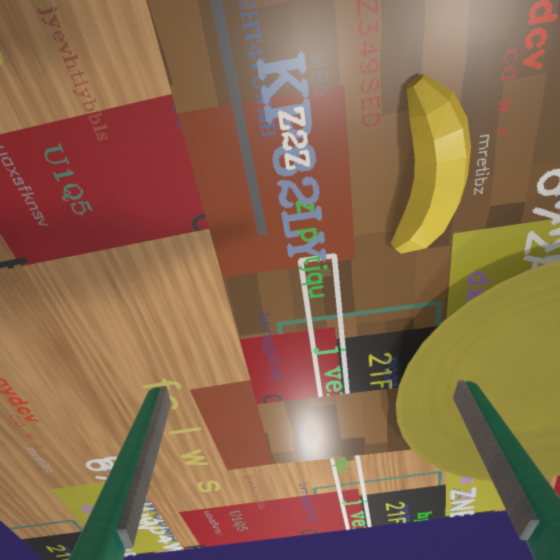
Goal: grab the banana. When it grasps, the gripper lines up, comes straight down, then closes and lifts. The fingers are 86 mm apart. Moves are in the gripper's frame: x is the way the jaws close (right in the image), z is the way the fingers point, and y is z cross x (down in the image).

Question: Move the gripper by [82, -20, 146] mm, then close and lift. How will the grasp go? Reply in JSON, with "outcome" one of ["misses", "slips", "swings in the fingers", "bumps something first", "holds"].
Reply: {"outcome": "holds"}
